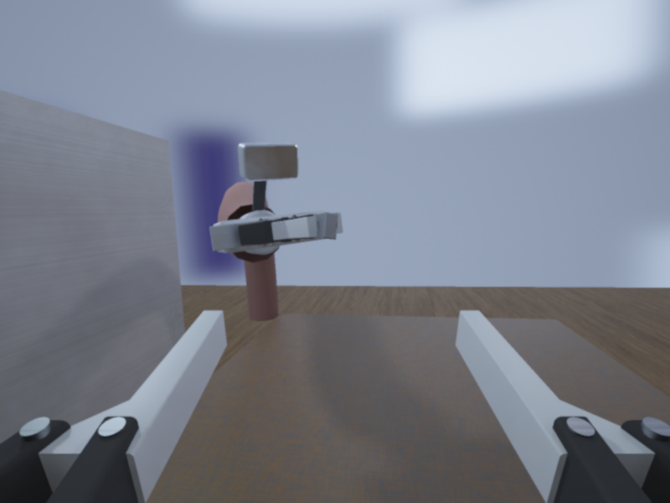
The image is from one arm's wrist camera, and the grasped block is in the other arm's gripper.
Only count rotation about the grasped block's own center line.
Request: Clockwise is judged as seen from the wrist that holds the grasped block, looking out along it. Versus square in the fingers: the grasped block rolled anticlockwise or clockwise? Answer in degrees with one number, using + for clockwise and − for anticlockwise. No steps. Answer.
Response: -12
